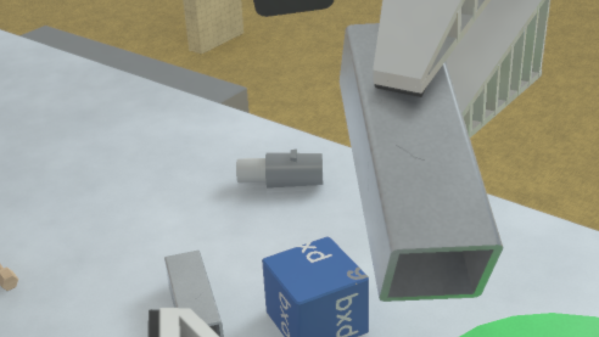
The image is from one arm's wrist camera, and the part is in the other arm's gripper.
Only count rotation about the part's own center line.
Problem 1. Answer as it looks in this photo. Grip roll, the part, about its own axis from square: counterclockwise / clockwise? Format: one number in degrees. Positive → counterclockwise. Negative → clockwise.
-9.8
